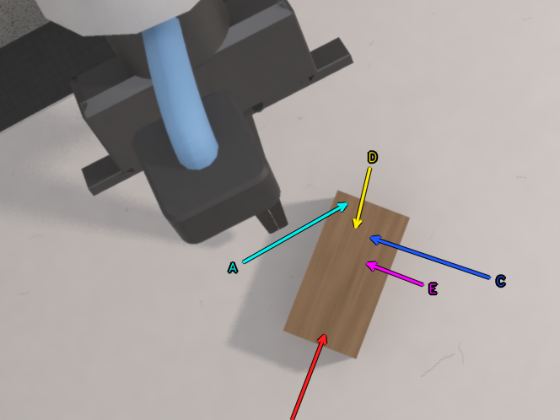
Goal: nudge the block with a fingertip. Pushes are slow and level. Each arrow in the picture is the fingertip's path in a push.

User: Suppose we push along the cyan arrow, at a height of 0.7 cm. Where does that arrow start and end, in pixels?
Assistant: From (243, 262) to (345, 204)

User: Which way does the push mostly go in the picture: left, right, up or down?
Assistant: right

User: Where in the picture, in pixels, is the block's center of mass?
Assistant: (346, 275)

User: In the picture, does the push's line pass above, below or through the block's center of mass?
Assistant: Above it

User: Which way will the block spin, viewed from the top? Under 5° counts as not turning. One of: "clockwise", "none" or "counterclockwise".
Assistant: clockwise
